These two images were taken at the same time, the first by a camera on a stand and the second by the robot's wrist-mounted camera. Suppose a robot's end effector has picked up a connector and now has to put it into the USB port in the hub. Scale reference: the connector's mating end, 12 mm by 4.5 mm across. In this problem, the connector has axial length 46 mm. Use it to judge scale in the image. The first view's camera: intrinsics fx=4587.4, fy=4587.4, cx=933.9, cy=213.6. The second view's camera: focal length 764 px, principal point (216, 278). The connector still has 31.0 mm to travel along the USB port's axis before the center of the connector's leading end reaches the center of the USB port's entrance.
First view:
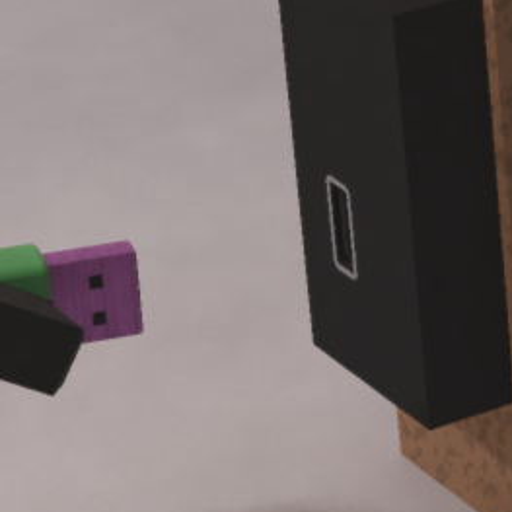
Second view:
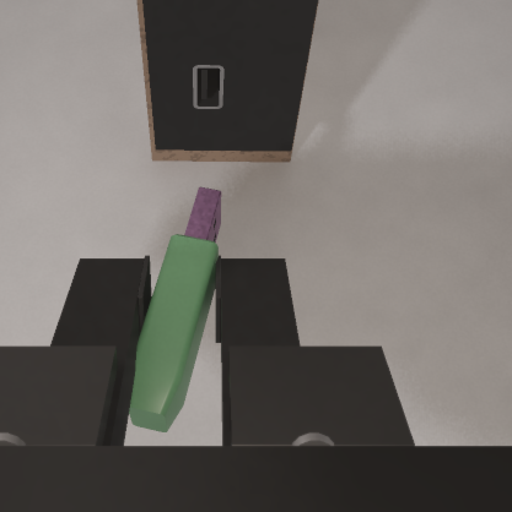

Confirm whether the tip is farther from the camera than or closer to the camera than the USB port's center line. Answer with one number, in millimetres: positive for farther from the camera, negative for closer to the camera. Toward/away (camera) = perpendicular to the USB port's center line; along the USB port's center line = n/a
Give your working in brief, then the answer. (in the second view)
The second view: tip at (210, 205), USB port at (208, 87)
The first view: tip at (136, 286), USB port at (342, 227)
Let g be the gap along the axis, d the offset away from the second view's camera, and s the offset to the right in the second view
s ≈ 0.6 mm
In the second view it looks 22.8 mm out along the axis: 0.75 g + 0.66 d = 22.8
In the first view it looks -0.4 mm across the axis (down is positive): 0.89 d + 0.45 s = -0.4
Solving: g = 31.1 mm, d = -0.8 mm
So: -0.8
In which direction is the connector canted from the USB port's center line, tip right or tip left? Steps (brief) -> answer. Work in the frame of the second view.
Tip at (210, 205)
30 mm back along its center line: (171, 338)
If it were straight, that would be at (209, 345)
The difference has a component of 38.1 px left
At about 5.52 px/mm, that's 38.1 / 5.52 = 6.9 mm
Its back end leans asin(6.9 / 30) = 13° that way, so its tip points right
So: Right
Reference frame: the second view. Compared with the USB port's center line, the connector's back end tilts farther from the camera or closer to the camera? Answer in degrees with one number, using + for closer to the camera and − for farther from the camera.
2
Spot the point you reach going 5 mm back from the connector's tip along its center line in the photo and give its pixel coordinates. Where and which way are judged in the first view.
(99, 292)
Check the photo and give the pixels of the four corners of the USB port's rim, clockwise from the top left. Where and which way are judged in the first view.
(329, 180), (346, 191), (354, 274), (337, 262)
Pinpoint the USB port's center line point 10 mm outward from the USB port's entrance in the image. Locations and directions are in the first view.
(276, 247)
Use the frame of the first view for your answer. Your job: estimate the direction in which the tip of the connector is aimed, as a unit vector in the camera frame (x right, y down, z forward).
[0.93, -0.16, 0.33]
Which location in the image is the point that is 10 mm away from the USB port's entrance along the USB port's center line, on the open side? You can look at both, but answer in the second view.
(208, 124)
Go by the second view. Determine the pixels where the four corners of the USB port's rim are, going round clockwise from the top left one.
(196, 67), (220, 67), (218, 106), (197, 106)
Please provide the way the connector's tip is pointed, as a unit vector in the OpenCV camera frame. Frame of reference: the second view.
[0.23, -0.85, 0.47]
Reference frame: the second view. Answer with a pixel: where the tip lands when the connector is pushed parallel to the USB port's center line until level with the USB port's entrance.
(210, 85)
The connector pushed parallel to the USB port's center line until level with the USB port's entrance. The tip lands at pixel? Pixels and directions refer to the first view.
(343, 224)
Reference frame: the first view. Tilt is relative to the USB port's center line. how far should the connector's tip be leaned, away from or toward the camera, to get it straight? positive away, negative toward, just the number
+11°
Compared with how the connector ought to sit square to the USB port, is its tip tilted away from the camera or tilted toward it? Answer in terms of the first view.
Toward it
